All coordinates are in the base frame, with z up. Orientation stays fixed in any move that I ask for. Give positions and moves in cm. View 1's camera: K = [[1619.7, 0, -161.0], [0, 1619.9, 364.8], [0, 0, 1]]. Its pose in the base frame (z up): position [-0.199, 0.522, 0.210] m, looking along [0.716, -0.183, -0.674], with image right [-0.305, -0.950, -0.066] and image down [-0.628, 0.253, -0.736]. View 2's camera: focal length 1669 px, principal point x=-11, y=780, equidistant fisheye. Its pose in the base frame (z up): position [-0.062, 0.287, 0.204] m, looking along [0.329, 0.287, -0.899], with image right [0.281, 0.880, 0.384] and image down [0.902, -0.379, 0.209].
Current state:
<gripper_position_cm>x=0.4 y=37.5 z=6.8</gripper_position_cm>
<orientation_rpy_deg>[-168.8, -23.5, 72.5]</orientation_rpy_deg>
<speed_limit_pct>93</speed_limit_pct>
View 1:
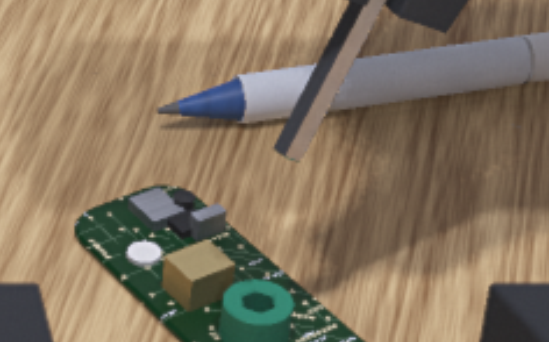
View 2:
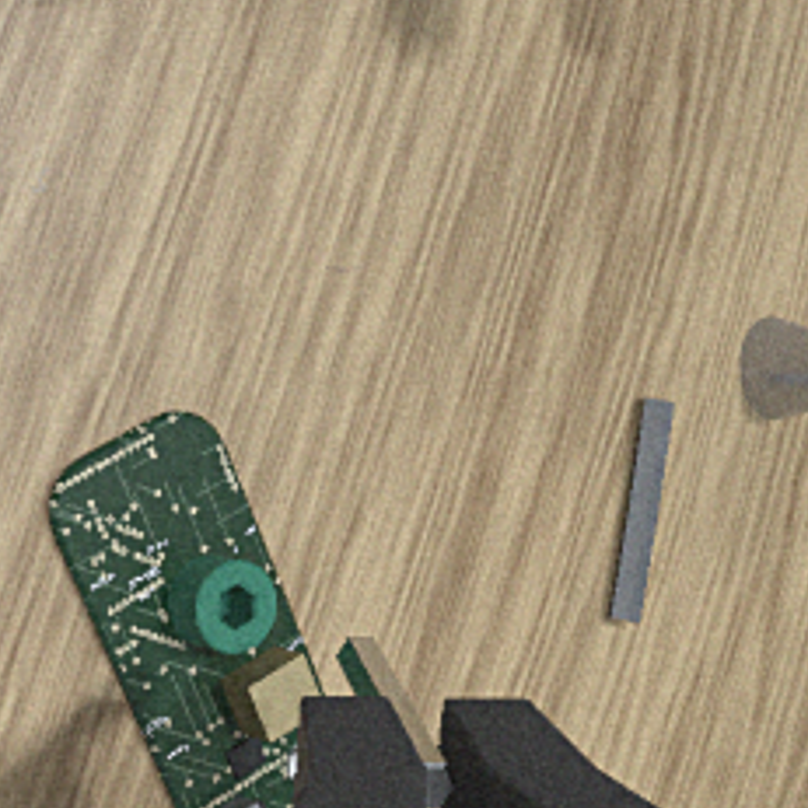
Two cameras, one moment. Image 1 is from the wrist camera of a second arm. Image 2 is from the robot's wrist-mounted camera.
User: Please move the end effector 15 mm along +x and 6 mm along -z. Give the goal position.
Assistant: x=1.9 y=37.5 z=6.2
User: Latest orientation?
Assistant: [-168.8, -23.5, 72.5]
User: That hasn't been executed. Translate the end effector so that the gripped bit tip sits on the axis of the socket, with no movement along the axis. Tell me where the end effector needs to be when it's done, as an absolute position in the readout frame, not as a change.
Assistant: x=0.3 y=37.7 z=6.8
